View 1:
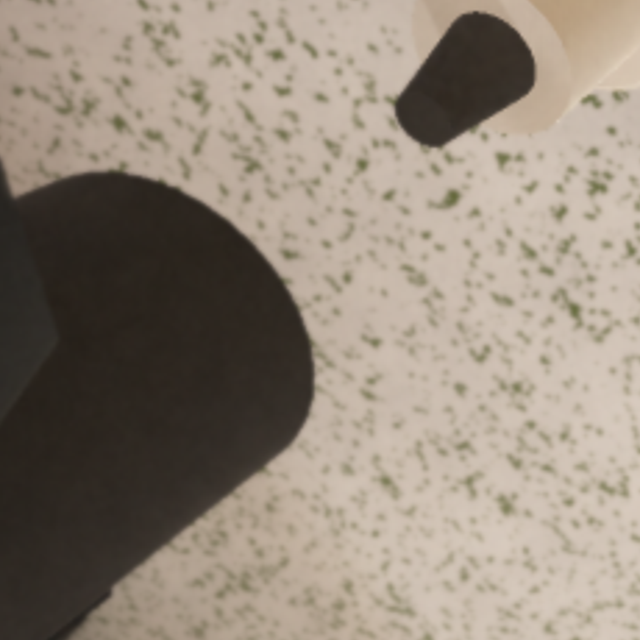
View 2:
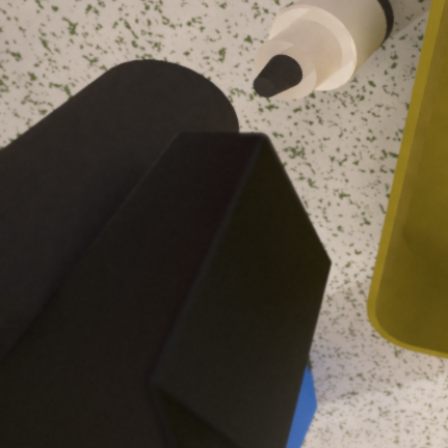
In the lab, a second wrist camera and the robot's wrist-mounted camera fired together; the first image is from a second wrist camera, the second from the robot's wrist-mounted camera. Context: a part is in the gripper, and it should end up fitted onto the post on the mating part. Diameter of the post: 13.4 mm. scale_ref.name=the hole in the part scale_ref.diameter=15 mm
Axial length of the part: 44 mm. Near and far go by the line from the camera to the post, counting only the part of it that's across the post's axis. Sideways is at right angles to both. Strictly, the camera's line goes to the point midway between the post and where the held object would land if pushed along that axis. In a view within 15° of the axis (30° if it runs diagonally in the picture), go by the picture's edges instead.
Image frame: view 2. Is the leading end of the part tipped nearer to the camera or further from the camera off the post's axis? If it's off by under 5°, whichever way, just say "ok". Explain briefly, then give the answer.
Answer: If it were straight, the part would be seen about 43° from end-on
It's seen about 31° from end-on
Its back end leans 43 - 31 = 12° nearer to the camera, so its leading end points further from the camera
Final answer: further
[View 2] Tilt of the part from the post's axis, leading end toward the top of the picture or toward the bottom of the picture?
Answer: up
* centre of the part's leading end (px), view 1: (164, 328)
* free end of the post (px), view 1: (423, 120)
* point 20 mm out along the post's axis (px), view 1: (233, 292)
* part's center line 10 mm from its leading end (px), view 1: (28, 408)
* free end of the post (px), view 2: (264, 87)
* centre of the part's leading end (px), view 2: (168, 120)
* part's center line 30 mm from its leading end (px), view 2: (58, 251)
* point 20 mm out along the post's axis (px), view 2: (203, 134)
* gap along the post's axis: 21.9 mm
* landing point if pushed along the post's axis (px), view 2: (244, 70)
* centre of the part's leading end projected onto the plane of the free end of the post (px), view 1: (379, 138)
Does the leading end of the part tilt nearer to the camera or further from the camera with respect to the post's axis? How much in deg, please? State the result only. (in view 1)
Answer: further, 12°
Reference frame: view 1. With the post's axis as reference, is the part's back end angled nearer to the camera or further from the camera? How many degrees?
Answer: nearer, 12°
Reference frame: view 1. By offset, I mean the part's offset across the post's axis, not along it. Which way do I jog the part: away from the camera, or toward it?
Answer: toward
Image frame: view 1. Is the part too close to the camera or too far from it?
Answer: Too far
